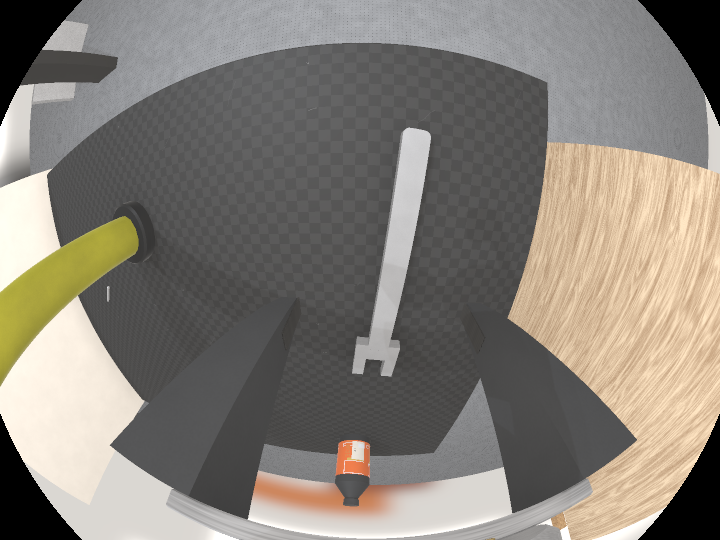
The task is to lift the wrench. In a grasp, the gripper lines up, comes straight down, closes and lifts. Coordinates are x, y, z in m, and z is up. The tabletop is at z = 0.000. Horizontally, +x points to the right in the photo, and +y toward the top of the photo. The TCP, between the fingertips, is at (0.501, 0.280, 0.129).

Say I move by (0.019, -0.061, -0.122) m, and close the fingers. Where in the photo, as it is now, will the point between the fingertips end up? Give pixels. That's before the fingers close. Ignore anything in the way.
(392, 289)

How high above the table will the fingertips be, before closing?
0.007 m

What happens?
It's held firmly, and lifts cleanly.

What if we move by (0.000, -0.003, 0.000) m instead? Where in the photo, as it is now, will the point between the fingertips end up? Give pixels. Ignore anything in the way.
(383, 314)

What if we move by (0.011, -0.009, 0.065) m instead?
(422, 441)

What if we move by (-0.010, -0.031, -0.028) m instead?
(363, 322)

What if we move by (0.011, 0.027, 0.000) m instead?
(411, 259)

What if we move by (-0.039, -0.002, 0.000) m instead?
(306, 311)

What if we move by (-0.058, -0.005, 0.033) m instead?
(250, 357)

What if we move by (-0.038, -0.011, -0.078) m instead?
(330, 262)

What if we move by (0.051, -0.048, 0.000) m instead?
(456, 368)
